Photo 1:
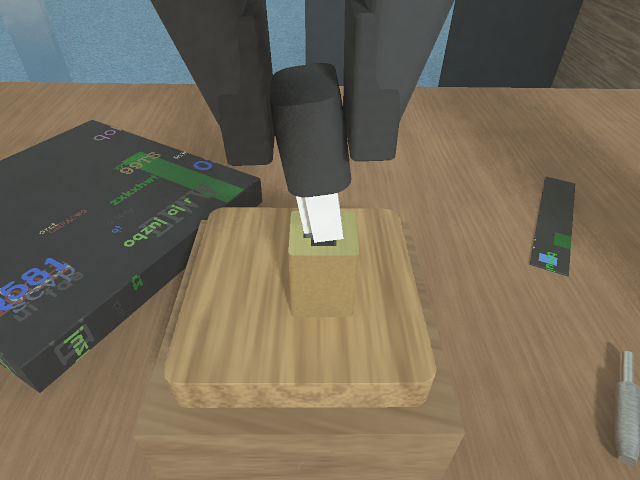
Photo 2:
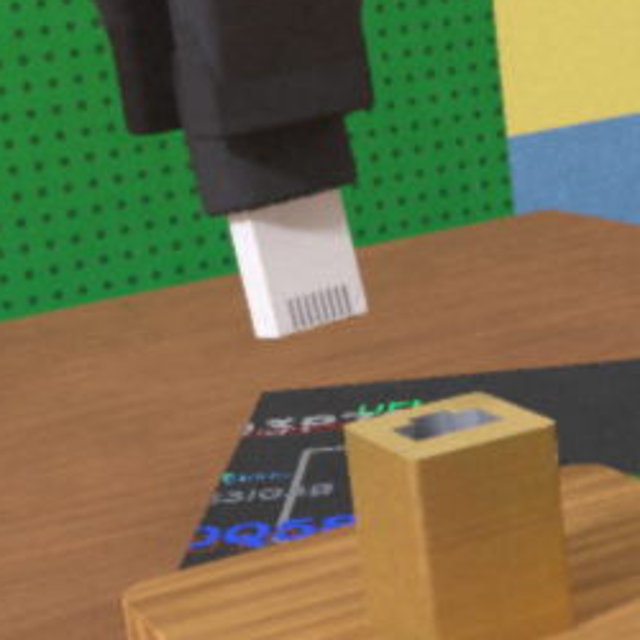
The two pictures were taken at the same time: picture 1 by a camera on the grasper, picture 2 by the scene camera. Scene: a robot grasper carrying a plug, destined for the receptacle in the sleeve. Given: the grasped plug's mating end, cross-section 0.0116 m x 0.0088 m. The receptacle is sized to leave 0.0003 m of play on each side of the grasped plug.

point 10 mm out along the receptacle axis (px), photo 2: [438, 344]
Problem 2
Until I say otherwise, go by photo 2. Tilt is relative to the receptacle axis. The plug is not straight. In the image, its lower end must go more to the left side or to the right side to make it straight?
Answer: left
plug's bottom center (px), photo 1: [327, 224]
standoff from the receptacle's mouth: 15.8 mm
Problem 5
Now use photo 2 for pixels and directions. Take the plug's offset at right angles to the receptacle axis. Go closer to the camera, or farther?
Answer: Farther.
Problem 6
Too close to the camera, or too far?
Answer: Too close.
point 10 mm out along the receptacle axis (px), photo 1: [324, 203]
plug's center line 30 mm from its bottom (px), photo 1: [307, 106]
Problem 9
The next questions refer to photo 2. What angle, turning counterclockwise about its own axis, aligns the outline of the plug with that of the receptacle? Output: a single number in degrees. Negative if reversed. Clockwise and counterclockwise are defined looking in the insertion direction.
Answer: -1
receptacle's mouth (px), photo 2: [447, 424]
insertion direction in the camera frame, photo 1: [-0.02, 0.76, 0.65]
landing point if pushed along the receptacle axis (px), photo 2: [328, 455]
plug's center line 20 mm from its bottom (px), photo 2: [272, 158]
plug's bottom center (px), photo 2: [312, 325]
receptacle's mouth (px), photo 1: [323, 231]
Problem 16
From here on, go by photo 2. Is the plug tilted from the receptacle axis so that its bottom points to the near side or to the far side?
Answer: near side
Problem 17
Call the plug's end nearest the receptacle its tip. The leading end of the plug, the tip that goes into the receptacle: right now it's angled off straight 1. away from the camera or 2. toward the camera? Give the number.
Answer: 2
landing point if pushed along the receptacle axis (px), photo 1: [325, 271]
